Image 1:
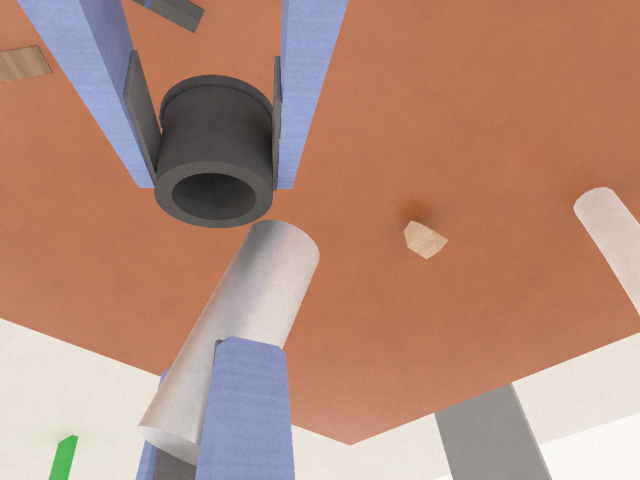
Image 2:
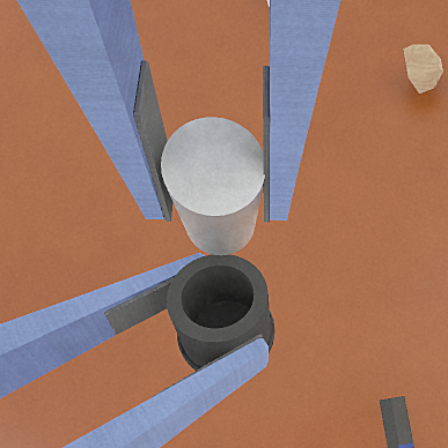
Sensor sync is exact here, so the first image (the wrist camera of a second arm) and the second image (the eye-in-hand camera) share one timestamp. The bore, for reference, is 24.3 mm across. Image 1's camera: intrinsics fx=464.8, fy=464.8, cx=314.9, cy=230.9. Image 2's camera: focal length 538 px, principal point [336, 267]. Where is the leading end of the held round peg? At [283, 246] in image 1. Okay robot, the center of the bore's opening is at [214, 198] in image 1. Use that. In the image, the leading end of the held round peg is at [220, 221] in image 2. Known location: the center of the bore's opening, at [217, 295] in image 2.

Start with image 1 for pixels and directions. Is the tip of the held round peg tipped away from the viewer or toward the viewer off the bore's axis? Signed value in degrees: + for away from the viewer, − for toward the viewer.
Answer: 8
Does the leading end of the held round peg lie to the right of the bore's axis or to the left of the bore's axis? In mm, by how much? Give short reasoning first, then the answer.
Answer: Tip at [283, 246], bore at [214, 198]
Gap along the axis ≈ 8.7 mm
Pushed straight in, it lands at [282, 223]
Its miss has a component of 68.0 px to the right
Scale that way ≈ 3.28 px/mm
Offset = 68.0 / 3.28 = 20.7 mm
Answer: 20.7 mm right
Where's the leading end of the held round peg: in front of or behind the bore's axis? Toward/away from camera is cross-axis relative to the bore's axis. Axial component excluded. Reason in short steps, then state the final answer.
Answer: Image 1: tip at [283, 246], bore at [214, 198]
Image 2: tip at [220, 221], bore at [217, 295]
Let g be the gap along the axis, d the offset away from image 1's camera, and s the offset to the right in image 1
s ≈ 20.7 mm
In image 1 it looks 13.7 mm out along the axis: 0.82 g + 0.56 d - 0.05 s = 13.7
In image 2 it looks 7.0 mm across the axis (right is positive): 0.96 d - 0.28 s = 7.0
Solving: g = 8.9 mm, d = 13.3 mm
Answer: Behind
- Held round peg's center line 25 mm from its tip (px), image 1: [251, 312]
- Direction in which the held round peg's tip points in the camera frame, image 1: [0.32, -0.71, 0.62]
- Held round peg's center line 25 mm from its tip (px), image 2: [218, 204]
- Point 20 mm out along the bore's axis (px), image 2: [210, 265]
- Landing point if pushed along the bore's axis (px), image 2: [223, 235]
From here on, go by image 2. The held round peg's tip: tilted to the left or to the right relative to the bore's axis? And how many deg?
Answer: 0°
